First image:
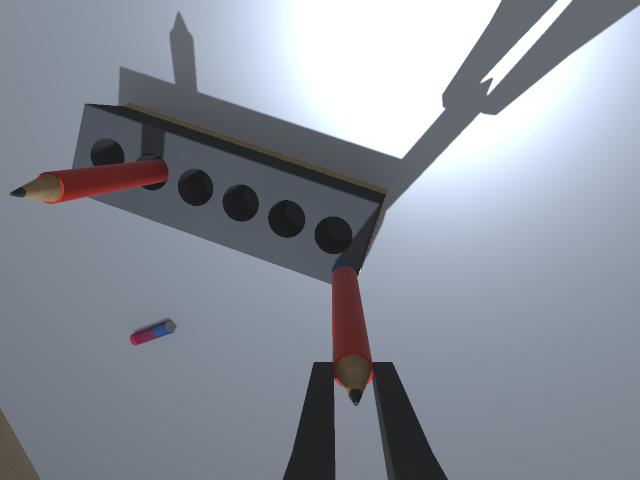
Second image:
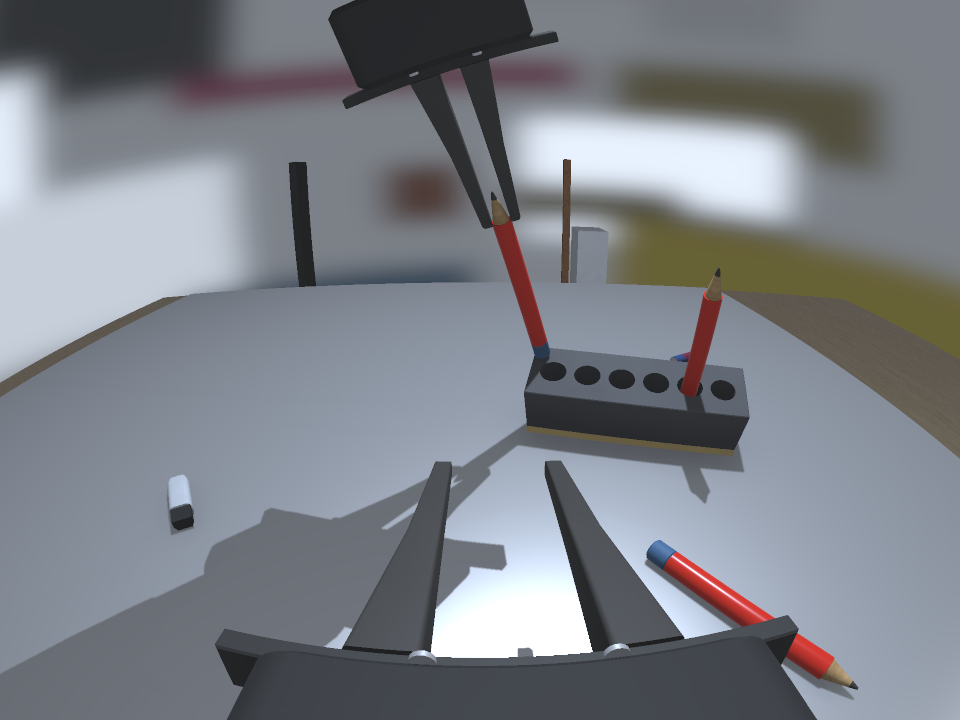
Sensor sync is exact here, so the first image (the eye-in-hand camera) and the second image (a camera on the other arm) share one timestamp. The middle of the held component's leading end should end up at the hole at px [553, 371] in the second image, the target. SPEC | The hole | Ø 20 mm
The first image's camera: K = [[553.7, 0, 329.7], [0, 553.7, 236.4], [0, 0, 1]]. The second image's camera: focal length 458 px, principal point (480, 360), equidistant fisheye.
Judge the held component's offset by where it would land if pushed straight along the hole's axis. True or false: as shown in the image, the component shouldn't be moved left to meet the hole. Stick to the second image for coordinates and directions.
True
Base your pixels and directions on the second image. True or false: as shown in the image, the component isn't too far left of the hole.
False
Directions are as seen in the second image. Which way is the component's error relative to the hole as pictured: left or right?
Left
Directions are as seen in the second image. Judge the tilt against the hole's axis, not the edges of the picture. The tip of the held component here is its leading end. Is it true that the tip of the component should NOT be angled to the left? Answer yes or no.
no
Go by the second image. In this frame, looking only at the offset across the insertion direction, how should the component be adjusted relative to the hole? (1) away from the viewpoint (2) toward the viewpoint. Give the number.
2
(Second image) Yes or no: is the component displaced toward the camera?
No
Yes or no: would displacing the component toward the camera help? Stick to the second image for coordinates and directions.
Yes
